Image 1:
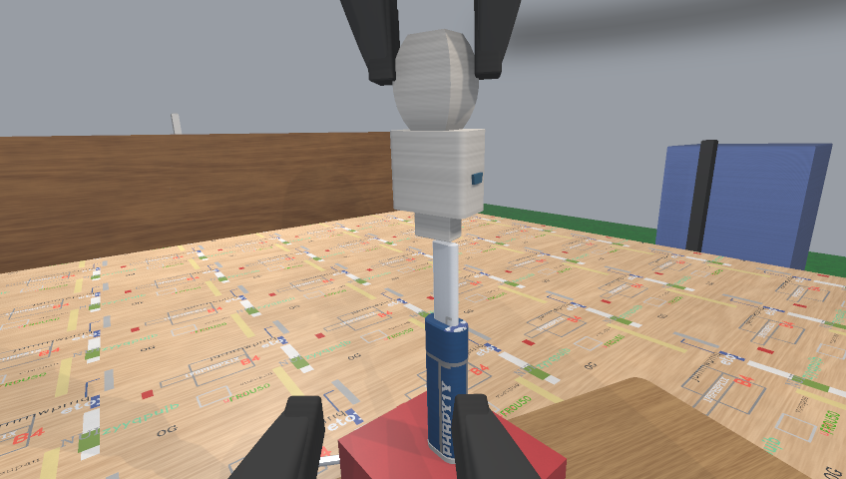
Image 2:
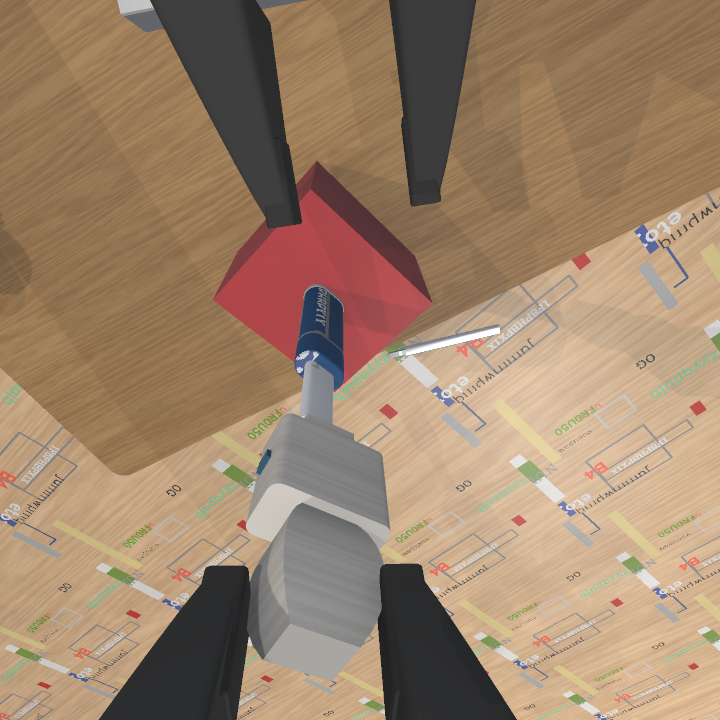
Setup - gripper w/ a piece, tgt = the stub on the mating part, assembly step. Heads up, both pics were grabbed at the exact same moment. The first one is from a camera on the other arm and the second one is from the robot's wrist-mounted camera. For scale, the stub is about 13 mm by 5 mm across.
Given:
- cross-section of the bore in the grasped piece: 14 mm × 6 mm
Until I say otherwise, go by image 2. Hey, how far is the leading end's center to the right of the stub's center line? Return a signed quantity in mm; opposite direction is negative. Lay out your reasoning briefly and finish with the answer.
Leading end at (324, 433), stub at (315, 428)
Gap along the axis ≈ 2.7 mm
Pushed straight on, it lands at (324, 428)
Its miss has a component of 9.0 px right
Scale that way ≈ 3.1 px/mm
Offset = 9.0 / 3.1 = 2.9 mm
Final answer: +2.9
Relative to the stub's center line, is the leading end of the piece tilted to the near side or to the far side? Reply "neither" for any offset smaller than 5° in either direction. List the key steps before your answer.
If it were straight, the piece would be seen about 38° from end-on
It's seen about 35° from end-on
Its rear end leans 38 - 35 = 3° to the near side, so its leading end points to the far side
Final answer: neither
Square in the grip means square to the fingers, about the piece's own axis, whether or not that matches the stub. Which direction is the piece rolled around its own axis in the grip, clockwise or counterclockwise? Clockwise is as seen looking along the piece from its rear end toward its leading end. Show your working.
Across its leading end, its midline runs from (300, 422) to (347, 443)
Square in the fingers, that would run from (297, 432) to (351, 433)
So it's rolled about 27° clockwise
Final answer: clockwise
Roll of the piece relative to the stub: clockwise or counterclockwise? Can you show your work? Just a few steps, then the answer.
Across its leading end, its midline runs from (300, 422) to (347, 443)
Matched to the stub, that would run from (304, 418) to (344, 448)
So it's rolled about 14° counterclockwise
Final answer: counterclockwise
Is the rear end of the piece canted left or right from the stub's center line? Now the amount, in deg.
left, 1°
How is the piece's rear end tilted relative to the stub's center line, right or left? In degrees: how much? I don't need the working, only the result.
left, 1°
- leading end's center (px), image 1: (437, 236)
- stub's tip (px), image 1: (445, 242)
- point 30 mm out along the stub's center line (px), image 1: (444, 167)
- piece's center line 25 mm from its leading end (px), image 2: (321, 485)
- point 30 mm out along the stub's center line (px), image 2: (311, 496)
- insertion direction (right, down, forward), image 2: [-0.03, -0.51, 0.86]
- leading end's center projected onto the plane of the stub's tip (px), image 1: (438, 242)
